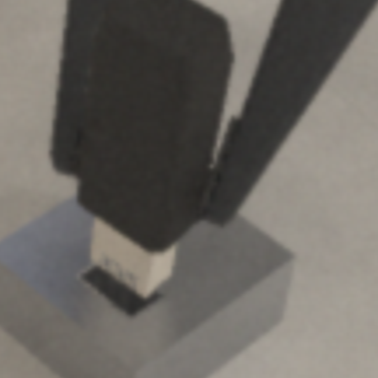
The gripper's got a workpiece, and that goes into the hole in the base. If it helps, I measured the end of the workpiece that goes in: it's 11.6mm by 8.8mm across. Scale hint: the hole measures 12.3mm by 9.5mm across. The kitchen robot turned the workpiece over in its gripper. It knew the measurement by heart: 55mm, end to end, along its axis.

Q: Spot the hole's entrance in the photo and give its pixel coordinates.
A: [120, 286]
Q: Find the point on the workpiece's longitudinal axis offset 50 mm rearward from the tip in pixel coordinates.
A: [163, 41]
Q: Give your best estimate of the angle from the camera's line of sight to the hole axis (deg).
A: 43.2°
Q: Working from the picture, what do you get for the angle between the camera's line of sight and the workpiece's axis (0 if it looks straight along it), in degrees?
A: 37.9°
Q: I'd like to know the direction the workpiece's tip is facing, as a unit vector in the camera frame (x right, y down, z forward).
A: [-0.05, 0.52, 0.85]
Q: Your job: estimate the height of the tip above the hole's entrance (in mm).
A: 3.0 mm
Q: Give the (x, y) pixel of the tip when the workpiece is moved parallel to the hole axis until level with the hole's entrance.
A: [129, 280]
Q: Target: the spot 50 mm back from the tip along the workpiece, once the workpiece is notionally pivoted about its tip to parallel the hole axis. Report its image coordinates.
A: [150, 15]
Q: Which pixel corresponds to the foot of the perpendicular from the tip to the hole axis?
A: [121, 273]
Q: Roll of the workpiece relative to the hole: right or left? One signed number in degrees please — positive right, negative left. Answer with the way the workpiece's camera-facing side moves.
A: 7.1
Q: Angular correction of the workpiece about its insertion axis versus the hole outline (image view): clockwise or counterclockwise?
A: clockwise
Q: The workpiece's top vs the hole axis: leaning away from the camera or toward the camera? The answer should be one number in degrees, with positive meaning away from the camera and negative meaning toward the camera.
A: -6.2
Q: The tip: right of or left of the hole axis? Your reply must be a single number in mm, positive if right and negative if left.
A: 1.3
